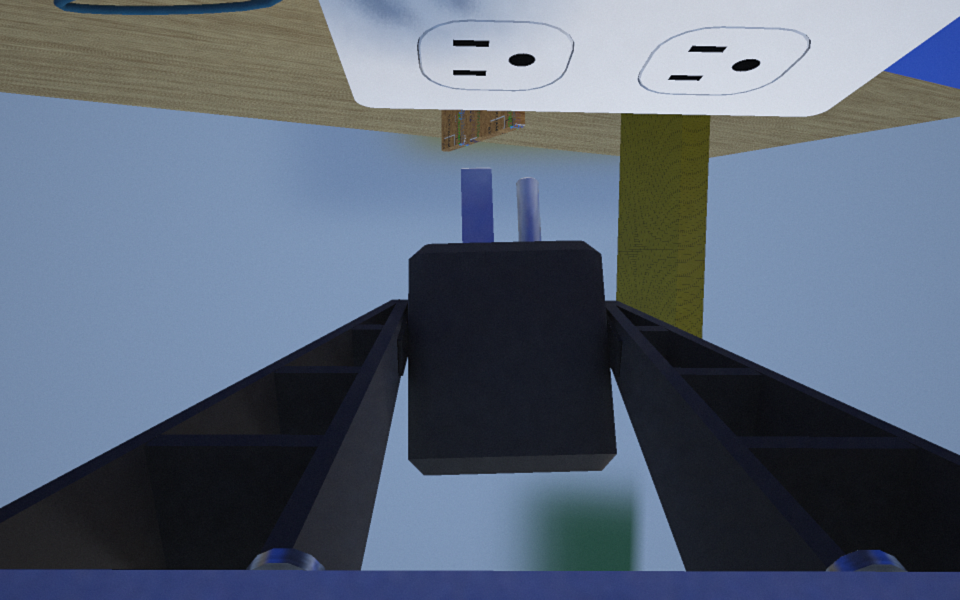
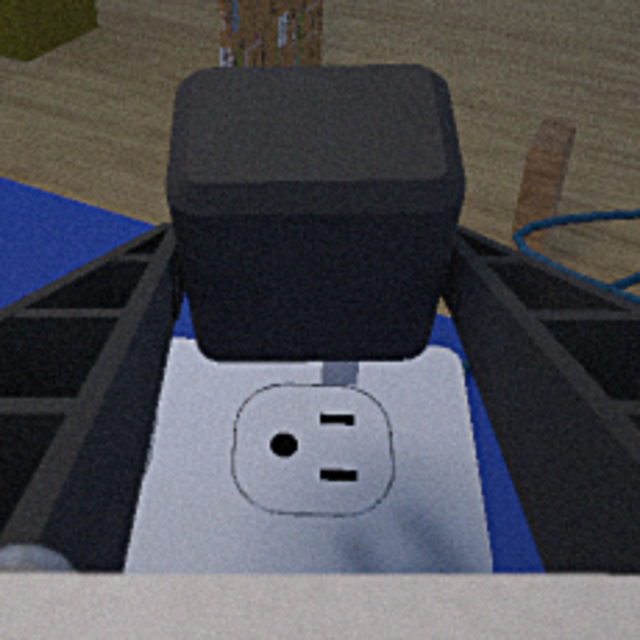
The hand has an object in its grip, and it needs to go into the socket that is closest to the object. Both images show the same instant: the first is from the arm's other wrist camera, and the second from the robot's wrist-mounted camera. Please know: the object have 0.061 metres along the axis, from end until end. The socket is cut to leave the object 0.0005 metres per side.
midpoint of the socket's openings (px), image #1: x=494, y=59
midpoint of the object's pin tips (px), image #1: x=499, y=181
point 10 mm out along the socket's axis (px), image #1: x=494, y=104
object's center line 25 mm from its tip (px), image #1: x=504, y=293
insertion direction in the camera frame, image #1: [0.00, -0.99, 0.12]
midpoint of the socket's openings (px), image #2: x=312, y=445
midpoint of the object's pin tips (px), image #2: x=309, y=351
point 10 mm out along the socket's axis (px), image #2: x=314, y=418
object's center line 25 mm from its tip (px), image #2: x=311, y=276
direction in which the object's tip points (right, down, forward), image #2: [0.02, 0.61, 0.79]
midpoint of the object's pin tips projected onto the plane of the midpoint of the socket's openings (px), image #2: x=305, y=425
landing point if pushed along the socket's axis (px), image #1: x=500, y=69
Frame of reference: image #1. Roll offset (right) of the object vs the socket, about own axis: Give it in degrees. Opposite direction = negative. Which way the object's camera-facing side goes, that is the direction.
-1.9
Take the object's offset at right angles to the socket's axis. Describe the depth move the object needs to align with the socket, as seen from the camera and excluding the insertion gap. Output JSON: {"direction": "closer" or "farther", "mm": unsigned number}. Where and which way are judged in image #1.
{"direction": "closer", "mm": 4.6}
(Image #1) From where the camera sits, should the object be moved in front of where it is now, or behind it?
in front
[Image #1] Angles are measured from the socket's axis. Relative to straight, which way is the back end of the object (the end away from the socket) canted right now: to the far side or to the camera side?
Camera side
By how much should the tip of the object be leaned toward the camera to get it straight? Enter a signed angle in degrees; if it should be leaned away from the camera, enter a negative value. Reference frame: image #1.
7.7°
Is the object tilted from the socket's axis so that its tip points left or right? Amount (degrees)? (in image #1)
2.0° left
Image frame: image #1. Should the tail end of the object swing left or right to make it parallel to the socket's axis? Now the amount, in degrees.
2.0° left
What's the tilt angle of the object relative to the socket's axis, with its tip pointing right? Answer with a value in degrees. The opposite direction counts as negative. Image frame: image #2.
1.1
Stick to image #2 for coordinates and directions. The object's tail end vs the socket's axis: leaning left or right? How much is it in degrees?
1.1° left
